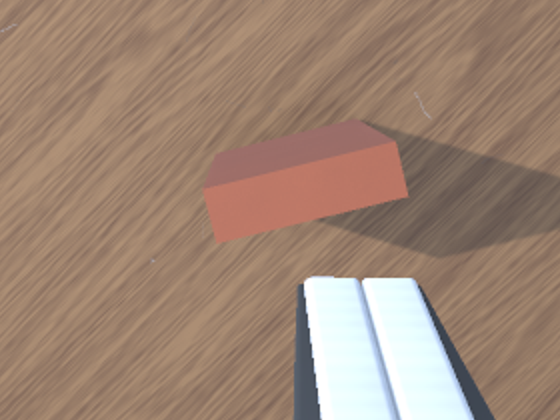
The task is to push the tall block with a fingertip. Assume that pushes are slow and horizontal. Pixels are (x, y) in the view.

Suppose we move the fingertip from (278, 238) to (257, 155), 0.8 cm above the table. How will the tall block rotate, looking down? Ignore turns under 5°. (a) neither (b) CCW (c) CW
c
